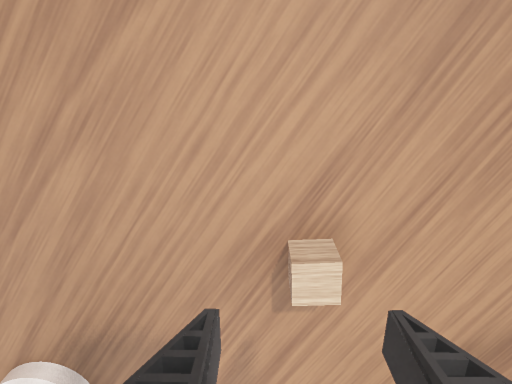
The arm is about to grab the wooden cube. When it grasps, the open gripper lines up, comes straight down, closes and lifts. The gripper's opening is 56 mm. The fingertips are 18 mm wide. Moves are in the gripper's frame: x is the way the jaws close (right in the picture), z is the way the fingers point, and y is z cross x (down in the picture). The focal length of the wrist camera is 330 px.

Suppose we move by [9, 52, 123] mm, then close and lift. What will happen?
A finger hits the wooden cube on the way in.

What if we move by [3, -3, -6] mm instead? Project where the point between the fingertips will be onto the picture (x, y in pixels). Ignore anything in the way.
[314, 335]

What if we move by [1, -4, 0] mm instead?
[305, 321]
